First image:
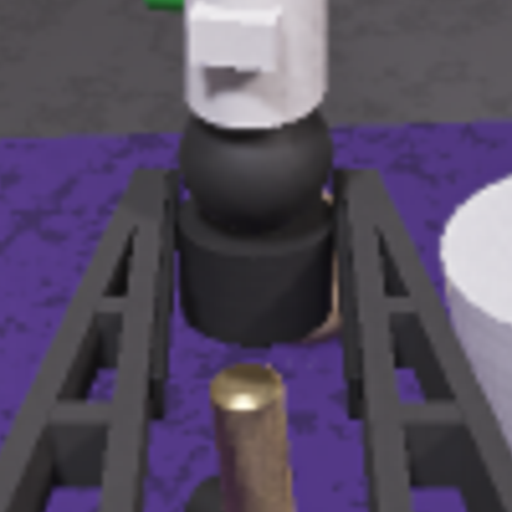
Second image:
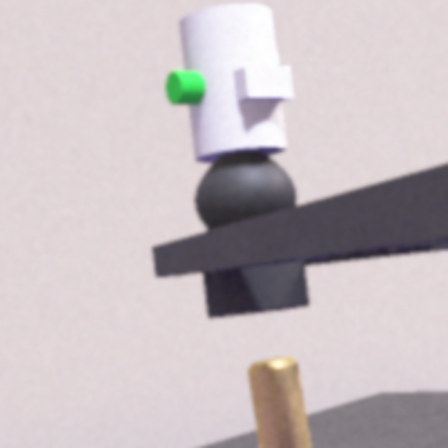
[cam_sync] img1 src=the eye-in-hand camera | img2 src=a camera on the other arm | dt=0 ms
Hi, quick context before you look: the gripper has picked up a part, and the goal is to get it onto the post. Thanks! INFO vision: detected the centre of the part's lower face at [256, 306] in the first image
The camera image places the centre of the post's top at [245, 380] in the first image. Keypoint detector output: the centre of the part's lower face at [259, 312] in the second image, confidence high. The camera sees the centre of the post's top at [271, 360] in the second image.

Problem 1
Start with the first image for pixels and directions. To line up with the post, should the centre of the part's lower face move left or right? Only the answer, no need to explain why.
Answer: left
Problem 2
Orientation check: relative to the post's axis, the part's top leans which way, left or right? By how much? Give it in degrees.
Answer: right, 5°
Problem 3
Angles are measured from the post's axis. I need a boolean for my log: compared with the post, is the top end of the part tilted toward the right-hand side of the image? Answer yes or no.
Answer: yes
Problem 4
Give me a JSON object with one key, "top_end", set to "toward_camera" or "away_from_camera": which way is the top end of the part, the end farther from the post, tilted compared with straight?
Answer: {"top_end": "away_from_camera"}
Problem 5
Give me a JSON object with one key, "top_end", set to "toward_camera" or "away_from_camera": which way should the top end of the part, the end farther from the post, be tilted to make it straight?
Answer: {"top_end": "toward_camera"}
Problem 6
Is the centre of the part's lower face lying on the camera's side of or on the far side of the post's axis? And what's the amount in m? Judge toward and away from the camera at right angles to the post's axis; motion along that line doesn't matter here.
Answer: far side, 0.0028 m
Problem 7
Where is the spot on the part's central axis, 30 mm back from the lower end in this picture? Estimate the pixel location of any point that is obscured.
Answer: [256, 47]
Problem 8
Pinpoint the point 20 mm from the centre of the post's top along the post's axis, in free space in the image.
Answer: [228, 223]
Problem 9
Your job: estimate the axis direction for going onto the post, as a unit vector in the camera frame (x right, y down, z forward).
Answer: [0.08, 0.87, 0.49]
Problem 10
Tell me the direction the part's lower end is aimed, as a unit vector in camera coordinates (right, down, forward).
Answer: [0.00, 0.88, 0.47]
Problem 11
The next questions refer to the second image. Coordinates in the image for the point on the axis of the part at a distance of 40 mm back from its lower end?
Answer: [230, 64]
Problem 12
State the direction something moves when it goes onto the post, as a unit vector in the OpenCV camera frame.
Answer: [0.14, 0.99, 0.06]
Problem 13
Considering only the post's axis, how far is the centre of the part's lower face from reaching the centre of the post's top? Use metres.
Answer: 0.0075 m
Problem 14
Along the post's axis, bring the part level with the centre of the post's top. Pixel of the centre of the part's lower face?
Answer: [266, 359]
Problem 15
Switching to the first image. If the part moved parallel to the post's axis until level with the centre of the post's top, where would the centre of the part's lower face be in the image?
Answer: [261, 362]
